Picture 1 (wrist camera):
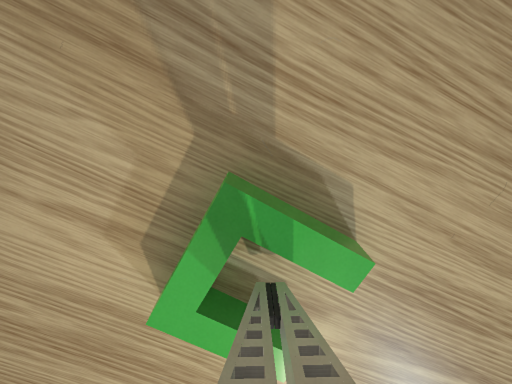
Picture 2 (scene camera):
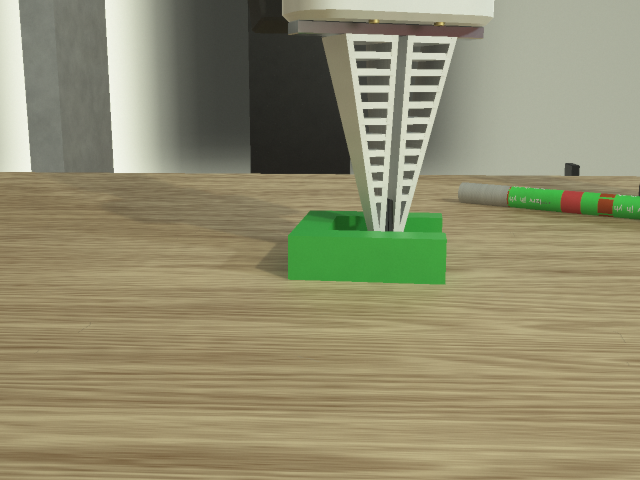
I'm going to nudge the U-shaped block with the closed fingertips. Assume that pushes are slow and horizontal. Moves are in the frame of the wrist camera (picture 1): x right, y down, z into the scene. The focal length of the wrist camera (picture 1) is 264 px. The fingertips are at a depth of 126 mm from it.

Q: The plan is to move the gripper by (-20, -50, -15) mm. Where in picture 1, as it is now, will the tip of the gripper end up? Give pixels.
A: (223, 182)

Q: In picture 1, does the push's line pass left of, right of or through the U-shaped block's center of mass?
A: Right of it

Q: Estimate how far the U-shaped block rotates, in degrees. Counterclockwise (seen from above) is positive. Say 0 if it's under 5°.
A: 24

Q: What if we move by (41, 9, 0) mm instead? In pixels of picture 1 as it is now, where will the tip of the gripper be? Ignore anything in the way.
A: (356, 305)

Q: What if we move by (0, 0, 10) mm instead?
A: (269, 280)

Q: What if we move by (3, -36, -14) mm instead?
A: (279, 215)
